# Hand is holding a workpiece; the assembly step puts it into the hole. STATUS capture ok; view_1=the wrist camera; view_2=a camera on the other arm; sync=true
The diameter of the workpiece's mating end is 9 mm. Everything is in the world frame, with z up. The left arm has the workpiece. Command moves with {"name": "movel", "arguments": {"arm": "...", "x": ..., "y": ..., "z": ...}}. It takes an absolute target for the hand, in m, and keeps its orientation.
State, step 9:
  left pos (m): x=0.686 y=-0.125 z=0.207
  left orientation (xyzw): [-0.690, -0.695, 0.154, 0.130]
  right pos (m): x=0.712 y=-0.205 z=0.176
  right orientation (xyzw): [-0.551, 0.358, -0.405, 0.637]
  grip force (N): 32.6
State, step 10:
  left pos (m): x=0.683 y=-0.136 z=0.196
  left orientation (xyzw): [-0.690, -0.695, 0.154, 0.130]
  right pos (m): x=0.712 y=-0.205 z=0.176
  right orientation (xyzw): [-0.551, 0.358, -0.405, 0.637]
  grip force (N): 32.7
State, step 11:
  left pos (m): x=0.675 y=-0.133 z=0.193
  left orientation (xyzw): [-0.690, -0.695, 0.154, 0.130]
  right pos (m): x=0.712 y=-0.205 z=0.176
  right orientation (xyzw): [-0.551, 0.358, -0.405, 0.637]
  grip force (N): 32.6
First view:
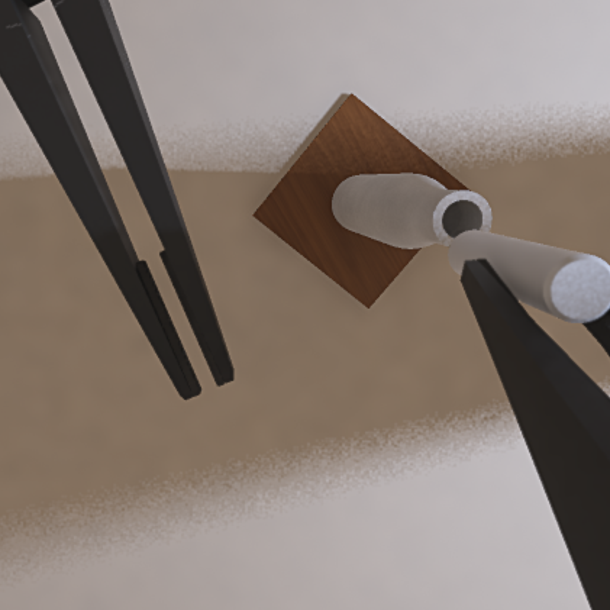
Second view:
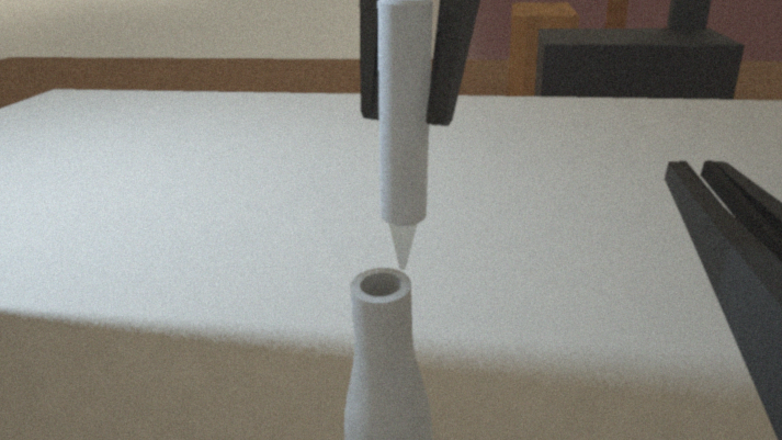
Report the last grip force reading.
32.6 N
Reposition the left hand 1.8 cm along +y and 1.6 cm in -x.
{"name": "movel", "arguments": {"arm": "left", "x": 0.659, "y": -0.115, "z": 0.193}}
